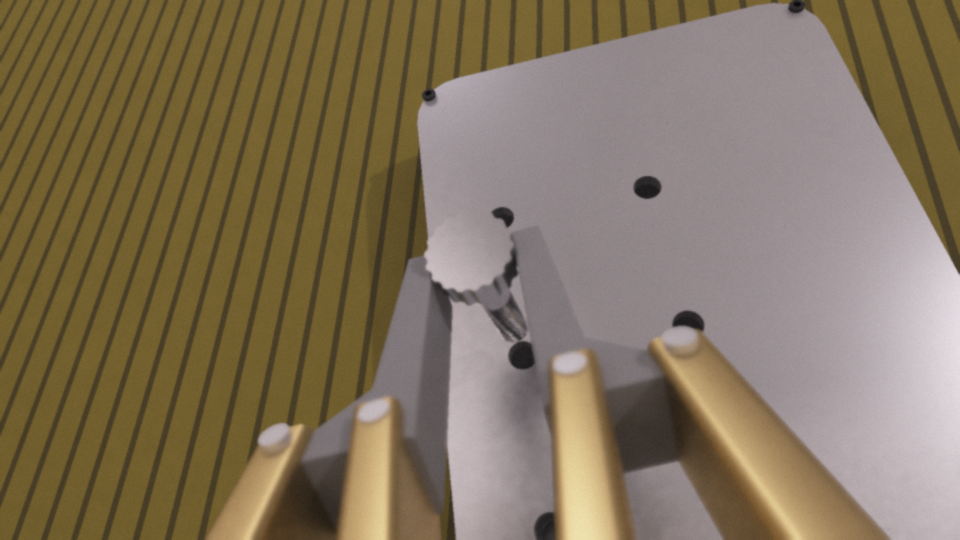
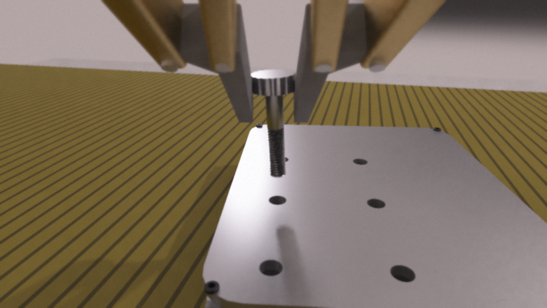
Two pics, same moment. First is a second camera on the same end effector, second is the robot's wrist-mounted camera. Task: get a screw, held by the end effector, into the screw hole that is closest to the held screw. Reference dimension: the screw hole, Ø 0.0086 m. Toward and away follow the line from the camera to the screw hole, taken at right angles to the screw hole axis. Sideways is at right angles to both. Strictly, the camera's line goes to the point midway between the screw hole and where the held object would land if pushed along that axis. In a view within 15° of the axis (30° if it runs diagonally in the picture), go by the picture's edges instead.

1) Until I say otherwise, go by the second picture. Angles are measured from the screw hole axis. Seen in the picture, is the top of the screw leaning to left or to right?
left
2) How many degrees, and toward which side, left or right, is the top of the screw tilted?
3 degrees, left
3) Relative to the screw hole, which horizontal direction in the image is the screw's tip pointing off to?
Right
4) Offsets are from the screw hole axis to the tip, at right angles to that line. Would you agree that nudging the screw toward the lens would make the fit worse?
No
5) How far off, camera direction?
3.3 mm too far from the camera.
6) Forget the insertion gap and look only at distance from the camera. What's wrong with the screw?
Too far from the camera.
